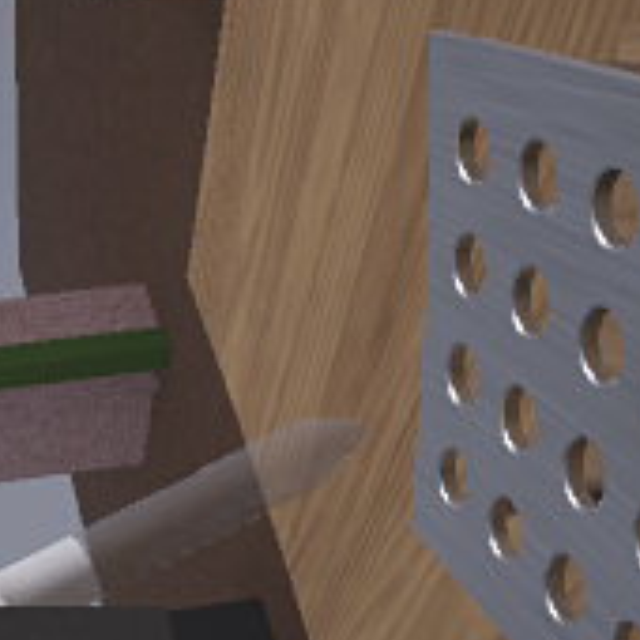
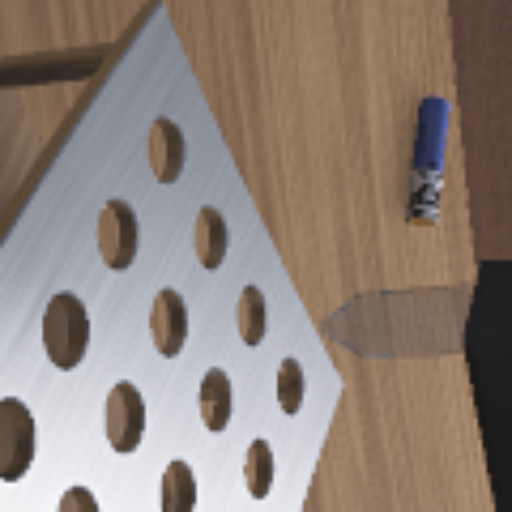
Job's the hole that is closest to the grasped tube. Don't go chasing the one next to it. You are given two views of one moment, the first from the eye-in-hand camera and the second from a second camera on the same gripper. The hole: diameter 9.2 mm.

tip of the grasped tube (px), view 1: (360, 426)
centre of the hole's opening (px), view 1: (517, 419)
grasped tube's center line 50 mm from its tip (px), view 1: (21, 599)
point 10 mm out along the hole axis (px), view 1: (455, 426)
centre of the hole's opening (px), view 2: (169, 322)
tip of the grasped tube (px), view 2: (325, 327)
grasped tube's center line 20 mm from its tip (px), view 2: (439, 320)
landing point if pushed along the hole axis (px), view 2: (173, 329)
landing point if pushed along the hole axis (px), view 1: (518, 409)
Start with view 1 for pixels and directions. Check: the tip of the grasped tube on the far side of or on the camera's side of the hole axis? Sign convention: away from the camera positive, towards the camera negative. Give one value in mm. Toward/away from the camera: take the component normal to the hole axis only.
-0.6
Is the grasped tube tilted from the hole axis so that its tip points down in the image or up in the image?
up
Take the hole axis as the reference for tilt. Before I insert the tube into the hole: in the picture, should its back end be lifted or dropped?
Lifted
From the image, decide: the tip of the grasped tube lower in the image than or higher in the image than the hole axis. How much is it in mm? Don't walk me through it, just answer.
higher, 1.3 mm
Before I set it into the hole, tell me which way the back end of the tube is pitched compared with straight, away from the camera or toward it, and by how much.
Toward the camera by 3°
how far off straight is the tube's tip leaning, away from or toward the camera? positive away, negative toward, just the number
+3°
